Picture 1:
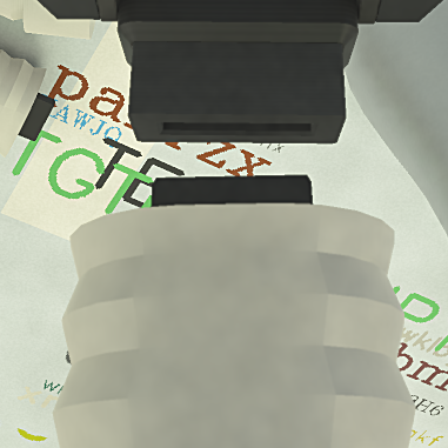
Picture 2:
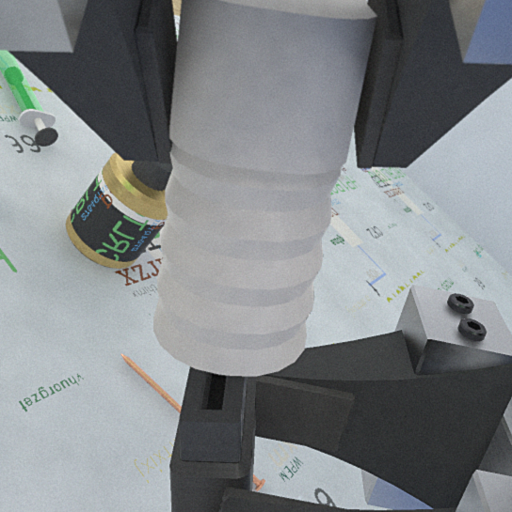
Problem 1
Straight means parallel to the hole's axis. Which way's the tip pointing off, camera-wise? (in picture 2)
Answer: Away from the camera.
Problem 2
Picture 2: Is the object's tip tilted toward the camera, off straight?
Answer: No.
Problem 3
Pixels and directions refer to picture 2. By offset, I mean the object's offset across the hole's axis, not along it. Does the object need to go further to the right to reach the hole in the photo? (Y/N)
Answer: N
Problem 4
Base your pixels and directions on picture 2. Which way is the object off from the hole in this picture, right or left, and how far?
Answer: Right, 1.6 mm
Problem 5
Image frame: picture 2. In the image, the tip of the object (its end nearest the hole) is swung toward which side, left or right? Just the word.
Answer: left
